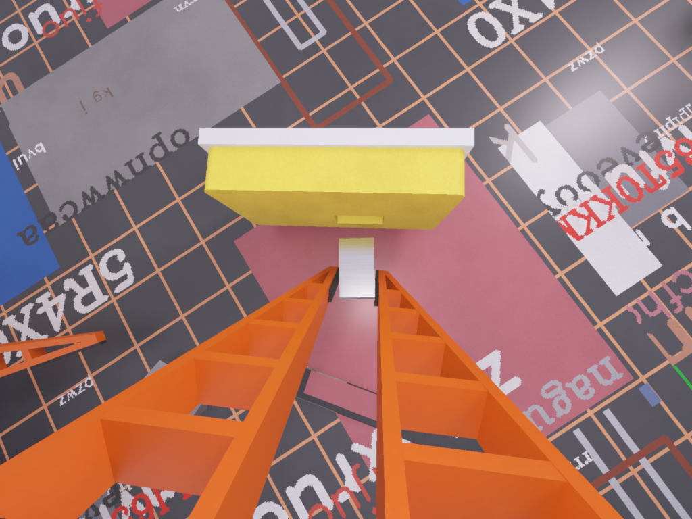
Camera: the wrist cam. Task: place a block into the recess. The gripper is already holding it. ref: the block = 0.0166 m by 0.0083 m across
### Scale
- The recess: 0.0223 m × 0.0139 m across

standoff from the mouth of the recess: 7.2 mm
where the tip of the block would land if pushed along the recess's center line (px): (357, 225)
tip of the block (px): (356, 239)
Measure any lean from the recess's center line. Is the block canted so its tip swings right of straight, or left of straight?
Left
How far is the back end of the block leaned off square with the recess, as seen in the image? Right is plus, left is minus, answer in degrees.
3°
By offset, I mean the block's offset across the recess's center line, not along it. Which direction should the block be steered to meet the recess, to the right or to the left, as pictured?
It should be steered to the right.
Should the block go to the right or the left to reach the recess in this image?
The right
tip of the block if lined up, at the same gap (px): (358, 235)
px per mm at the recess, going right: 2.1
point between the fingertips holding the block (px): (358, 273)
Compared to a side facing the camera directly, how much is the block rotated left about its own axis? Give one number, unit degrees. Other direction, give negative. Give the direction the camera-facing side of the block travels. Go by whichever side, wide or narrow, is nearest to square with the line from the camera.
2
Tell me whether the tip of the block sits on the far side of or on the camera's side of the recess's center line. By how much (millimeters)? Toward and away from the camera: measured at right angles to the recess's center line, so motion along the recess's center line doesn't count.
9.8 mm to the far side
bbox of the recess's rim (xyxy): [333, 215, 384, 224]
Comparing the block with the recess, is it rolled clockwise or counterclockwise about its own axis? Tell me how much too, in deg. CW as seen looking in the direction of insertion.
0 deg
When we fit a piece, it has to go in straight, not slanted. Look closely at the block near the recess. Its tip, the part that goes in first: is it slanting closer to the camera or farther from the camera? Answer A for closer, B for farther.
B
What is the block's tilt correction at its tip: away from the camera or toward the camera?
The tip needs 4° toward the camera.
